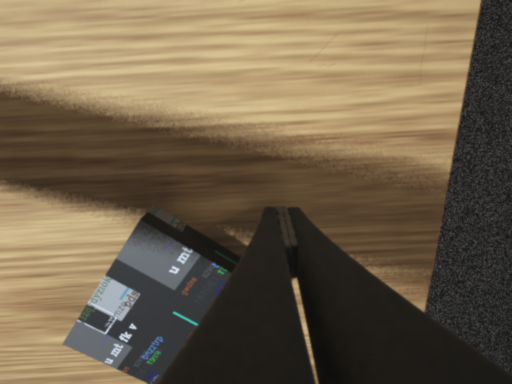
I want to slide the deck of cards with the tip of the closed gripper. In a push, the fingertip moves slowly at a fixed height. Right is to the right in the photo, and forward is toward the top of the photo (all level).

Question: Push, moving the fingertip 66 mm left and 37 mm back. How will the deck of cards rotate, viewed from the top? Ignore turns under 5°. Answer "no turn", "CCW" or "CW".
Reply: CCW

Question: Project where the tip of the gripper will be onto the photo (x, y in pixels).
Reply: (155, 282)

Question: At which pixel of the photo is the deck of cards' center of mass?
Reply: (160, 304)

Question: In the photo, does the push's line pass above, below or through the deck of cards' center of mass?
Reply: Above it

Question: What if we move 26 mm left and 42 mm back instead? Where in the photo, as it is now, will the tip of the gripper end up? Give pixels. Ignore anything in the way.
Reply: (230, 289)
